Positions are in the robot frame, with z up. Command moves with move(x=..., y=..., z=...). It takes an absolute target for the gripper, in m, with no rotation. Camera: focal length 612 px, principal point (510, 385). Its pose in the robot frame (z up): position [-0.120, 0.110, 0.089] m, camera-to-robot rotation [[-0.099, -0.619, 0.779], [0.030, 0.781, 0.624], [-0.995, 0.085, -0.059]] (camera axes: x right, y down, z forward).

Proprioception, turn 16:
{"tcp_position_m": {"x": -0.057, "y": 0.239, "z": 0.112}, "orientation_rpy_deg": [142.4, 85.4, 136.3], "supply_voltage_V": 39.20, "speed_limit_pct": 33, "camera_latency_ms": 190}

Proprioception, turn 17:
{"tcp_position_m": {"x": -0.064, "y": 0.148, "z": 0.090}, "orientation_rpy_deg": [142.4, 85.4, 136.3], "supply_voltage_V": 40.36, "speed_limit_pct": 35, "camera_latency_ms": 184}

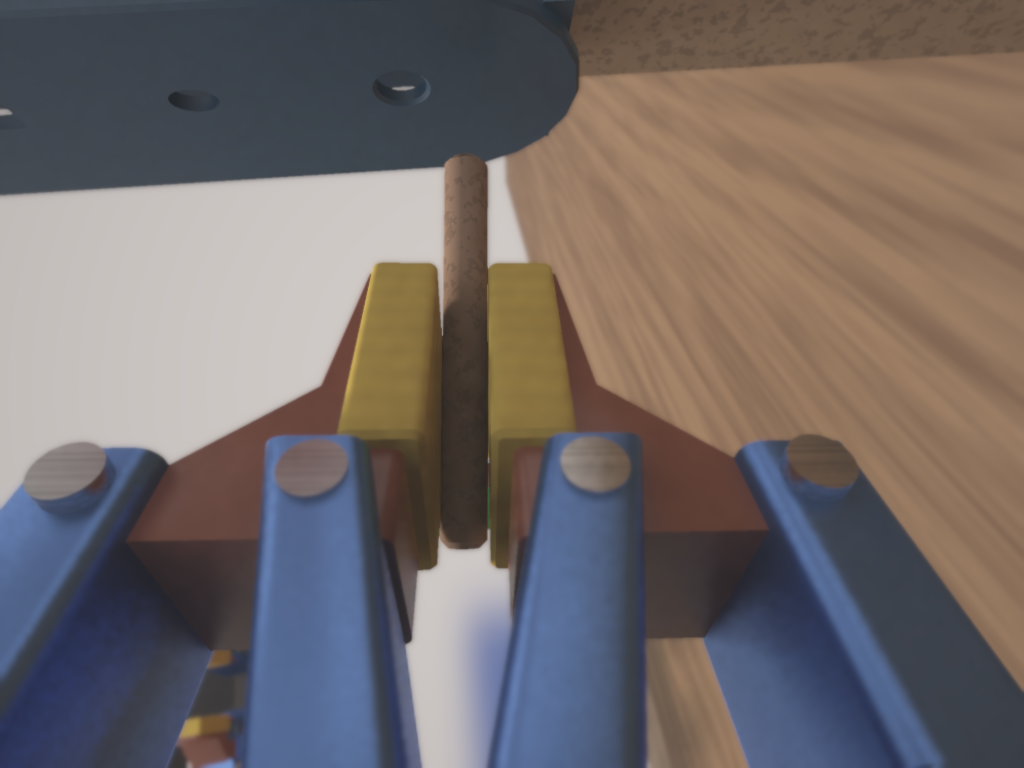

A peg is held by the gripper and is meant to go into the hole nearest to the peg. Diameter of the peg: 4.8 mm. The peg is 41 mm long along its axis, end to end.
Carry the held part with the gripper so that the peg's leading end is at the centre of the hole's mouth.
move(x=-0.061, y=0.141, z=0.096)

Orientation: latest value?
[142.4, 85.4, 136.3]

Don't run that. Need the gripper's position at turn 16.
{"x": -0.057, "y": 0.239, "z": 0.112}

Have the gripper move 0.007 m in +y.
move(x=-0.064, y=0.155, z=0.090)
